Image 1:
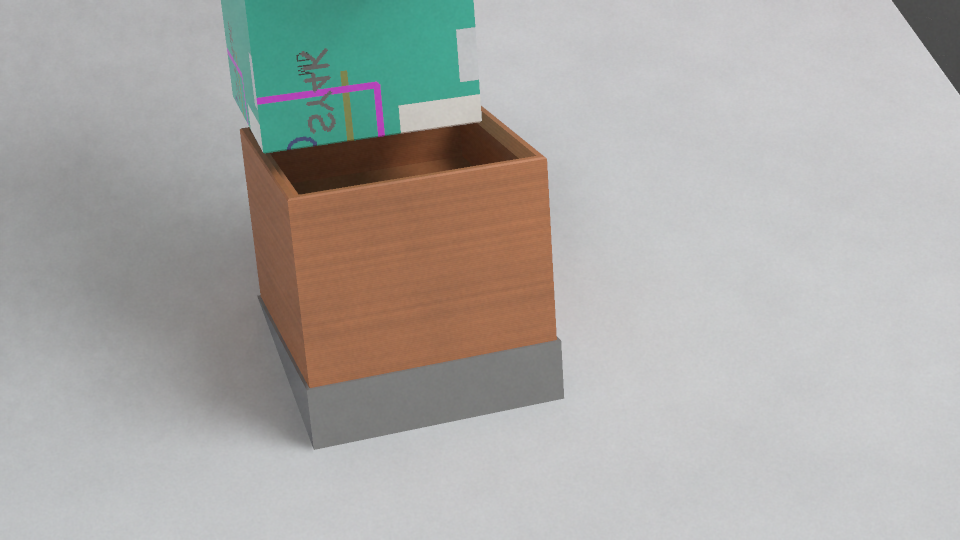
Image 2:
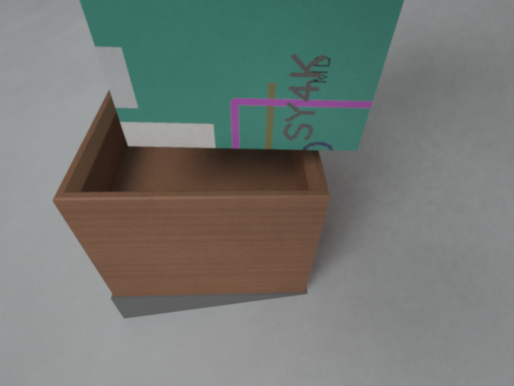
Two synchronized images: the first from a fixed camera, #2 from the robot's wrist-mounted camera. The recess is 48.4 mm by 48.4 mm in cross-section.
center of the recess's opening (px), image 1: (385, 141)
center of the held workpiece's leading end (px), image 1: (352, 109)
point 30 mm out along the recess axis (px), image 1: (373, 8)
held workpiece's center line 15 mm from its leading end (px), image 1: (345, 44)
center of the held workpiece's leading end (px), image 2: (246, 89)
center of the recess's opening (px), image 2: (204, 117)
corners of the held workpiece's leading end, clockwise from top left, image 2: (170, 46), (326, 50), (356, 152), (128, 147)
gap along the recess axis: 5 mm
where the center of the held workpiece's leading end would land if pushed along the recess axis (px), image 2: (246, 107)
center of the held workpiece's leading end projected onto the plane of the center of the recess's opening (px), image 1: (354, 131)
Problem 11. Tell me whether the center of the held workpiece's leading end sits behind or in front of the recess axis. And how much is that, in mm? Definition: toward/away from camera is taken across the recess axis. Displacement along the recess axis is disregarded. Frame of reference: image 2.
4 mm behind
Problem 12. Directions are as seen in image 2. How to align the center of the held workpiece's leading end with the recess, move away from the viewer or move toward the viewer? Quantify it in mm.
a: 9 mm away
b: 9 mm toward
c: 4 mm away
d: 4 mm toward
d
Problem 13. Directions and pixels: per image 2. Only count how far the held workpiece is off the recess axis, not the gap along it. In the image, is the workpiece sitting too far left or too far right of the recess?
Right
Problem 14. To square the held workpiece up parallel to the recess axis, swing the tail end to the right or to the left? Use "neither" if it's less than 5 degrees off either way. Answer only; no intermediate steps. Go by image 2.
neither
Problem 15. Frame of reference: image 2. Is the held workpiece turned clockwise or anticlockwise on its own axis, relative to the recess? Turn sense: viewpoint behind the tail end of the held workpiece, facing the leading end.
clockwise
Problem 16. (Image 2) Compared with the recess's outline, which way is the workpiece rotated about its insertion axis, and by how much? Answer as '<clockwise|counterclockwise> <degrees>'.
clockwise 2
